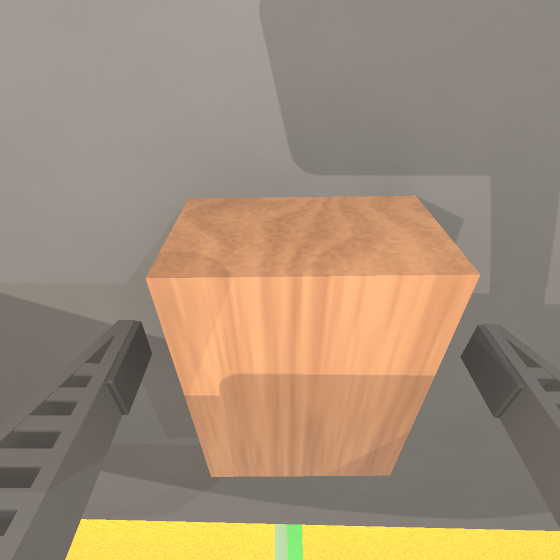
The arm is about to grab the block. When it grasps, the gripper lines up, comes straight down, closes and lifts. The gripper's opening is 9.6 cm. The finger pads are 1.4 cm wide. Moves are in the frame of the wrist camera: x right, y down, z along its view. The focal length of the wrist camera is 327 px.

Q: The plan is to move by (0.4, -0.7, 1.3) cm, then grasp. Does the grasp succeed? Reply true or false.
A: true

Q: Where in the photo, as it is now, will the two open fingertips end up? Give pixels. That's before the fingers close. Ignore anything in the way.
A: (175, 308) and (457, 312)

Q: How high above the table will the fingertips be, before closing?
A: 0.4 cm
